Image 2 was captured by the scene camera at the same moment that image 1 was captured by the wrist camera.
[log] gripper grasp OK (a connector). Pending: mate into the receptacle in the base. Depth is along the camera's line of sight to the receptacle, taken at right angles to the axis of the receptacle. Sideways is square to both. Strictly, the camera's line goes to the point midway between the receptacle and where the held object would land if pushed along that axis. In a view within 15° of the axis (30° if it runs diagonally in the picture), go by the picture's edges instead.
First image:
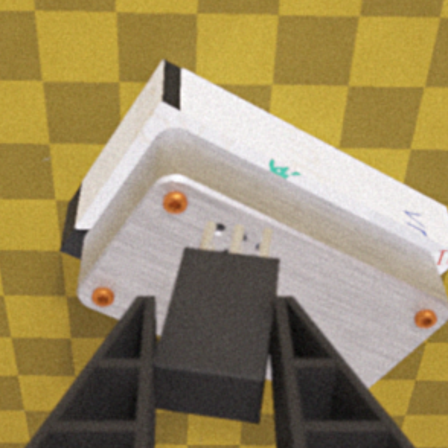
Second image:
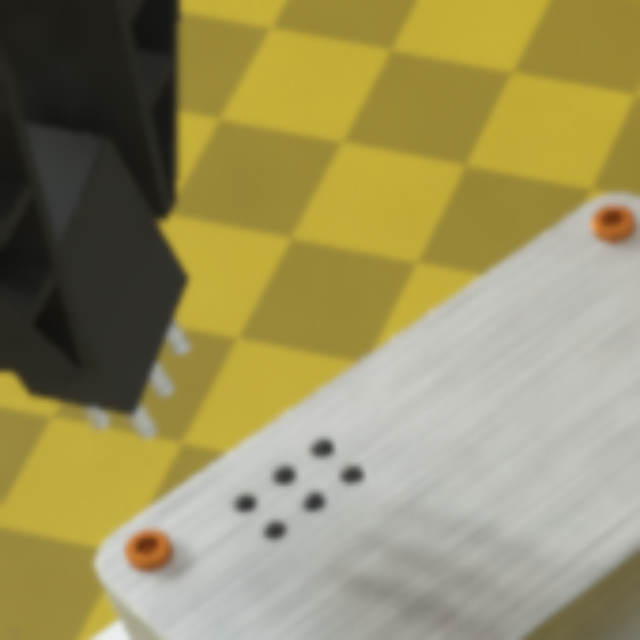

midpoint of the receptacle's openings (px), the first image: [233, 246]
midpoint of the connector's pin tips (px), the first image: [238, 239]
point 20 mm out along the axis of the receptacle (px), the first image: [237, 319]
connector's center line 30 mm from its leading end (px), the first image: [212, 370]
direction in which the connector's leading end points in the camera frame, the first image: [0.17, -0.64, 0.74]
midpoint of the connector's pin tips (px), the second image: [140, 383]
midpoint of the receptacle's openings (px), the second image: [299, 487]
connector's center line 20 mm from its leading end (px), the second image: [74, 281]
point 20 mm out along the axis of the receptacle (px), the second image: [254, 365]
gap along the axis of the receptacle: 13.4 mm
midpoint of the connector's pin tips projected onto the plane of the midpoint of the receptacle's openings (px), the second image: [174, 464]
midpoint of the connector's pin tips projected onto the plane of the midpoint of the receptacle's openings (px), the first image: [235, 192]

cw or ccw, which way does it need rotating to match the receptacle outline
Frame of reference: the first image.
cw

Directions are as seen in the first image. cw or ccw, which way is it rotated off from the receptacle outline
ccw

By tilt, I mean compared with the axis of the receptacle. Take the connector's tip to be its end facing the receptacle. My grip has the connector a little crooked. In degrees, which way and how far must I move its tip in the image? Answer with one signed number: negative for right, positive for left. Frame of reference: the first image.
10°

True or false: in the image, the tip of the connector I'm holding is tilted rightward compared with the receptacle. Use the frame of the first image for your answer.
True

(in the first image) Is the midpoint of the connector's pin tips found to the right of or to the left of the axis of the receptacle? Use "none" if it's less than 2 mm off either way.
none

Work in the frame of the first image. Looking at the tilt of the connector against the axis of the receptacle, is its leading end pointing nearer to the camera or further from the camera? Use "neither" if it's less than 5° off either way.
neither

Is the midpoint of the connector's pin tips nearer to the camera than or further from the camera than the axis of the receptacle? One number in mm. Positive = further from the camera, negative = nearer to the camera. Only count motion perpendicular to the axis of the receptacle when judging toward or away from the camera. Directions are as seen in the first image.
-14.1

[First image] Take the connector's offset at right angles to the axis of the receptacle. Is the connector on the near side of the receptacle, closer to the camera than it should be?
Yes

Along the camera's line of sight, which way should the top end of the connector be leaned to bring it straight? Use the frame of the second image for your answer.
Away from the camera

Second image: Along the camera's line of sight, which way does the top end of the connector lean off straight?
Toward the camera
